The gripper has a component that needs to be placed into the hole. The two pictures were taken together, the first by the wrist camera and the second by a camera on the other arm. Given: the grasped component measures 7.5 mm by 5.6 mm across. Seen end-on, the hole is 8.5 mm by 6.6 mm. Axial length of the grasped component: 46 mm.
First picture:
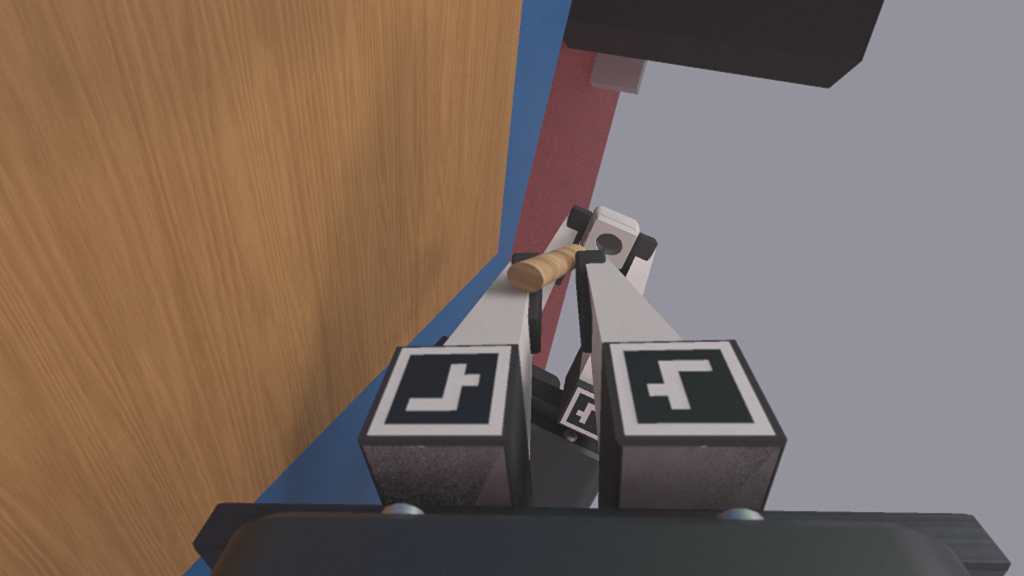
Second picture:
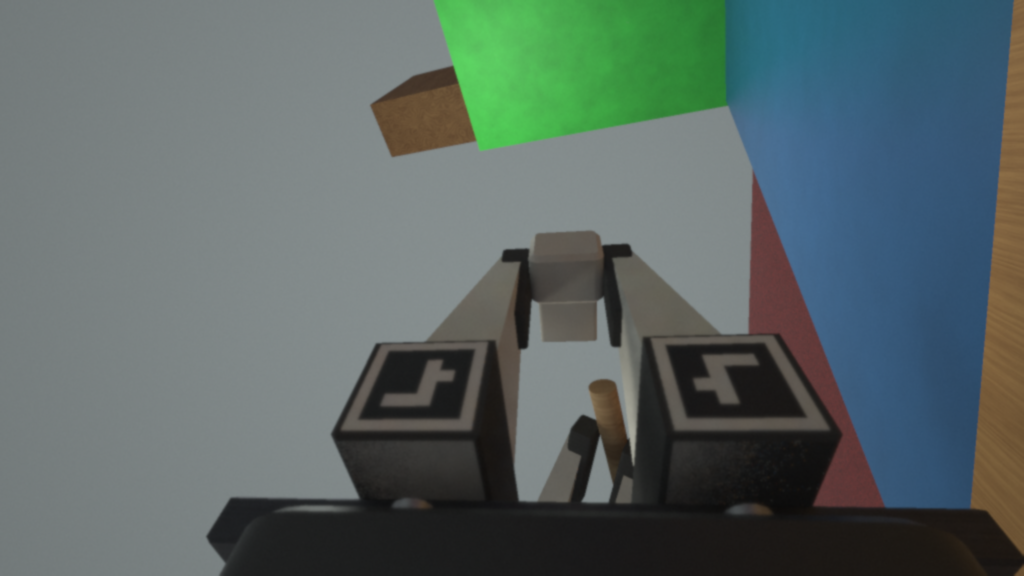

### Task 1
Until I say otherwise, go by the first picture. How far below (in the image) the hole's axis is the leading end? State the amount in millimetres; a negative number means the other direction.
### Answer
-0.2
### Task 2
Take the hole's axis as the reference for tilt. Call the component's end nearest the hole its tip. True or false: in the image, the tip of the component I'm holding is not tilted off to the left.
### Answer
True
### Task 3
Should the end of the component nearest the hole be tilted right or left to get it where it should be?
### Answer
left
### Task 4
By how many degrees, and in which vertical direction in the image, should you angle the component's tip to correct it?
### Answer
7° up
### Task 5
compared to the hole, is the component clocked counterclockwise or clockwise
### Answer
counterclockwise
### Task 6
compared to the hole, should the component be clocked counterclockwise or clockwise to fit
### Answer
clockwise
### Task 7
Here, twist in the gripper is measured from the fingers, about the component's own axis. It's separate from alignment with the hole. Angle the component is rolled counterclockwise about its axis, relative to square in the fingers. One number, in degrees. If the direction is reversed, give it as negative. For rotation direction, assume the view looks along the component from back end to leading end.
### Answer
-20
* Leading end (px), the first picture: (576,254)
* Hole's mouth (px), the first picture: (608,244)
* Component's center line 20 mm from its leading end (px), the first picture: (558,262)
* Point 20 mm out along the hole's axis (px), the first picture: (607,259)
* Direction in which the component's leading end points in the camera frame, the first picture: [0.34, -0.16, 0.93]
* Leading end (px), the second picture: (602,386)
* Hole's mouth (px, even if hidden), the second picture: (568,327)
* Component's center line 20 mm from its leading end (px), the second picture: (613,435)
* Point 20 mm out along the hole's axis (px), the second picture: (570,387)
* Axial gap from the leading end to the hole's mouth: 17.2 mm
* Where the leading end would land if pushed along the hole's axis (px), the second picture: (602,334)
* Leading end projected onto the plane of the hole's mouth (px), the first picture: (580,242)
